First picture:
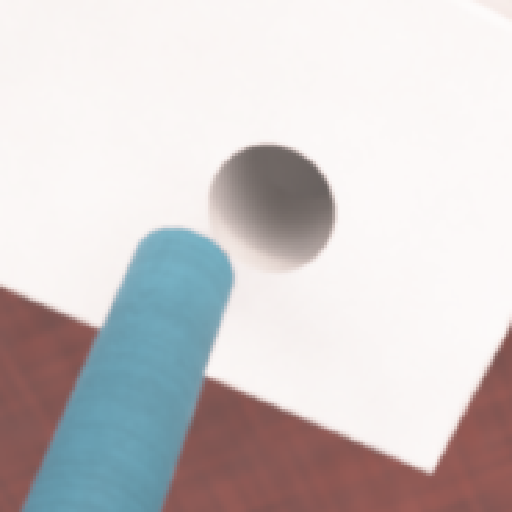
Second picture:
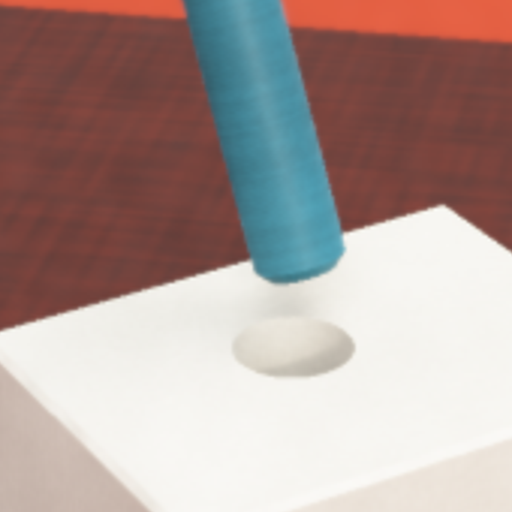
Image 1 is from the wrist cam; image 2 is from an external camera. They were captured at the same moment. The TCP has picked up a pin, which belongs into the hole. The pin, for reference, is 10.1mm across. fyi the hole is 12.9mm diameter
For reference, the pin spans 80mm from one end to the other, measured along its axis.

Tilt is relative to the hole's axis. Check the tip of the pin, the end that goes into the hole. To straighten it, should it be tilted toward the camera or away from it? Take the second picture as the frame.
Away from it
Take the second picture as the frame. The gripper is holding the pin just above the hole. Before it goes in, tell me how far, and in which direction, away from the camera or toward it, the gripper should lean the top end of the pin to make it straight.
15 degrees, toward the camera
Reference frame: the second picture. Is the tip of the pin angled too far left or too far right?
Too far right
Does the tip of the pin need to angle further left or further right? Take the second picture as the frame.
Further left
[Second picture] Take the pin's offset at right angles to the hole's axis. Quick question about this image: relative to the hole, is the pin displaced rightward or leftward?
It's displaced rightward.
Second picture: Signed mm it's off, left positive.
-1.1 mm
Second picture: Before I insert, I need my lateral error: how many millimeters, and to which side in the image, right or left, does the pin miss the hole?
1.1 mm, right
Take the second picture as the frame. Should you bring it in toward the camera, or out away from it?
In toward the camera
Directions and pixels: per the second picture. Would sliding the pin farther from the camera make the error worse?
Yes
